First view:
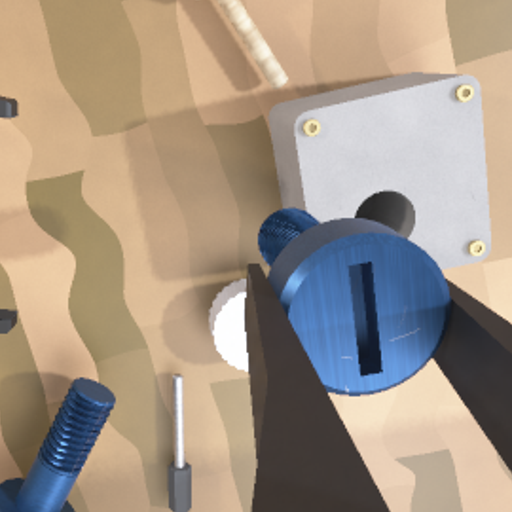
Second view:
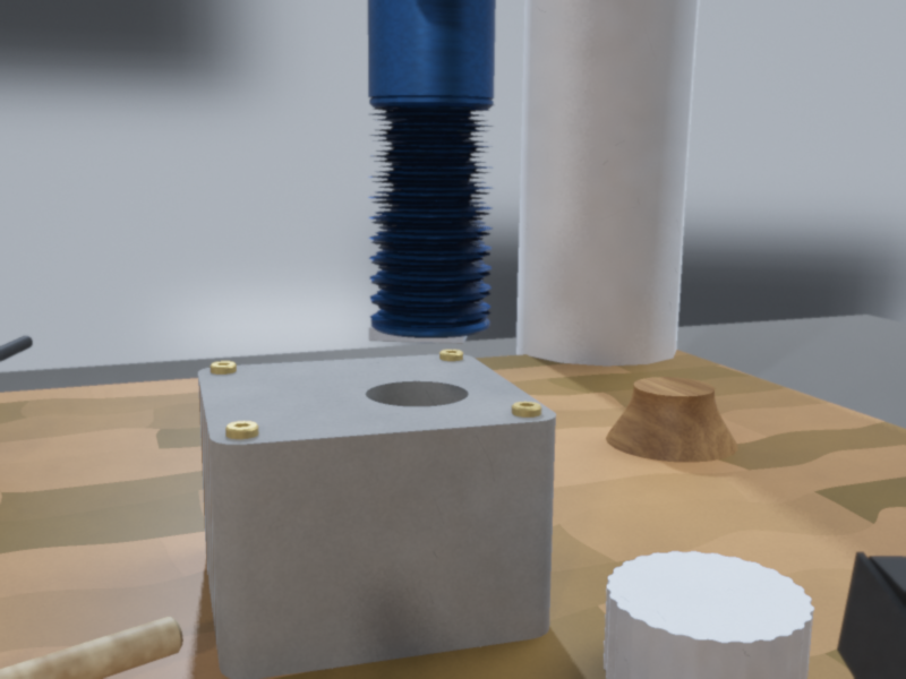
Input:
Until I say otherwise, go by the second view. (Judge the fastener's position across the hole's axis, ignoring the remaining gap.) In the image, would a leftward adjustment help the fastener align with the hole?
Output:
Yes
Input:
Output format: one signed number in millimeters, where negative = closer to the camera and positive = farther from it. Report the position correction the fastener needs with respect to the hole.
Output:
37.3
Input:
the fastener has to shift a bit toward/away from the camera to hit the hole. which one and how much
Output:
away, 37.3 mm
